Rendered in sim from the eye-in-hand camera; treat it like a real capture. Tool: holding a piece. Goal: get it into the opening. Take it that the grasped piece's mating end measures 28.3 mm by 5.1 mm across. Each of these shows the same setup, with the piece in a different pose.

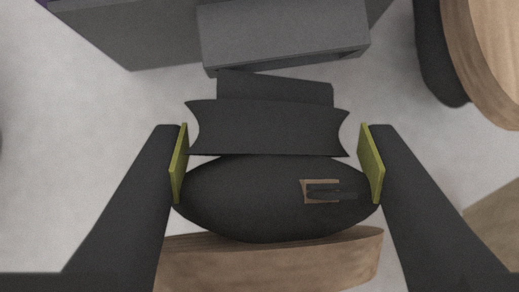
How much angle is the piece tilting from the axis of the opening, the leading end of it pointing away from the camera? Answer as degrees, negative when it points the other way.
0.7

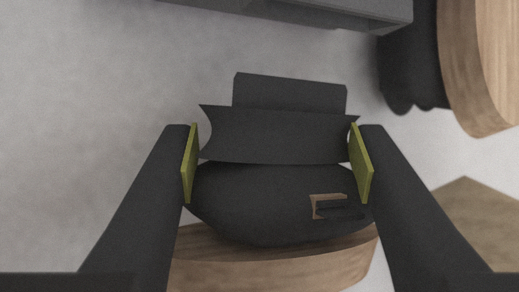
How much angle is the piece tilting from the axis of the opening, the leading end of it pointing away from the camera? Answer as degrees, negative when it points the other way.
-8.7

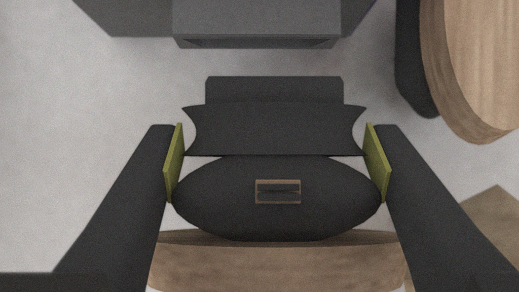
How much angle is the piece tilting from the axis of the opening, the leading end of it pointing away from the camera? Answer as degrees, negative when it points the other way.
0.0

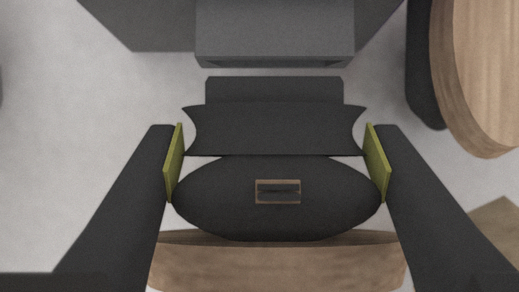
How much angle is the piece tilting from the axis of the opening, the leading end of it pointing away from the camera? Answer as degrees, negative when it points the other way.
0.0

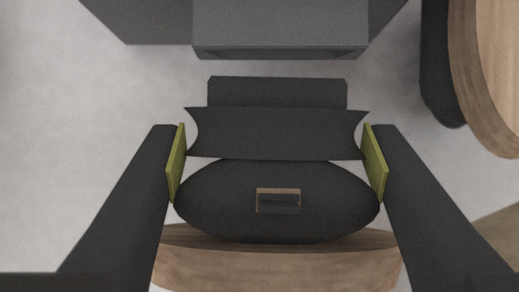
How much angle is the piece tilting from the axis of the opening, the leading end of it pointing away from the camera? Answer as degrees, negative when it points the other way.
-5.3

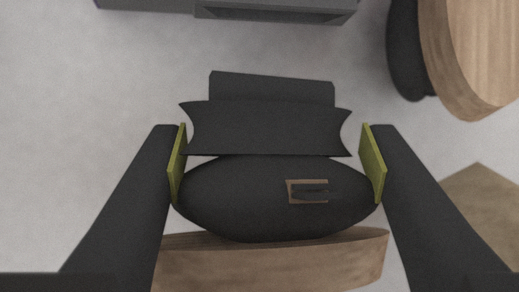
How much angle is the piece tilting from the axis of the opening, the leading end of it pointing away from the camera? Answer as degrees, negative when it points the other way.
0.0

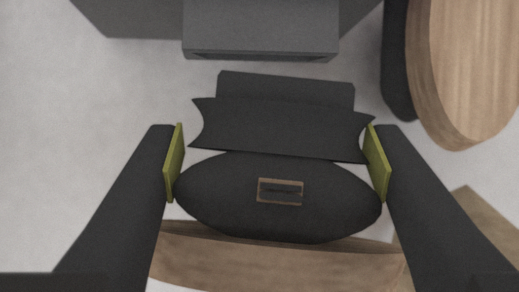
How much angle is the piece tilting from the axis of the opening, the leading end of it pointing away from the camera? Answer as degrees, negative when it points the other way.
2.5

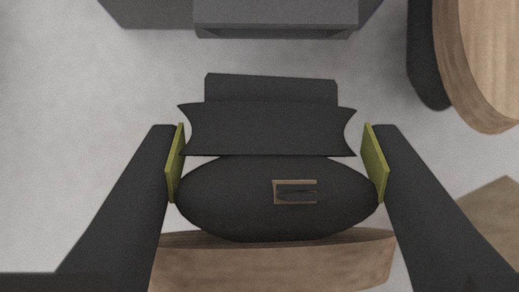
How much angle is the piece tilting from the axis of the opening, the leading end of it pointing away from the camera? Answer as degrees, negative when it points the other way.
-0.2
